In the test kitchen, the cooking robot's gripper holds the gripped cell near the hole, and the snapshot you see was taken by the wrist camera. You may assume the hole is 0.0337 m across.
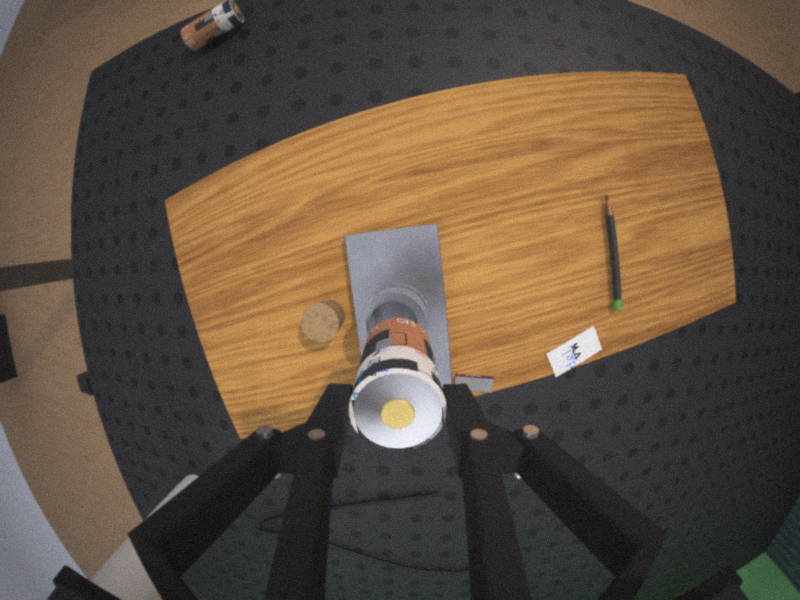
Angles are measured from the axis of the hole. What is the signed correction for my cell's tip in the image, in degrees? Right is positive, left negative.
4°
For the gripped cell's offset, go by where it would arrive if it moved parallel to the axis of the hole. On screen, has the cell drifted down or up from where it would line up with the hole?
Up
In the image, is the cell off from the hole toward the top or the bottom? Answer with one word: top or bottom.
top
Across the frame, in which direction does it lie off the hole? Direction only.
right
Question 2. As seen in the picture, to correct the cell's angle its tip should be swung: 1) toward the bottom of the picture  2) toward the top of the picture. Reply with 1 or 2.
1
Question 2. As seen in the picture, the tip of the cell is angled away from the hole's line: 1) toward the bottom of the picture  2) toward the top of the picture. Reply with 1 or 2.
2
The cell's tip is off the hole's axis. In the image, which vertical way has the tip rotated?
Up
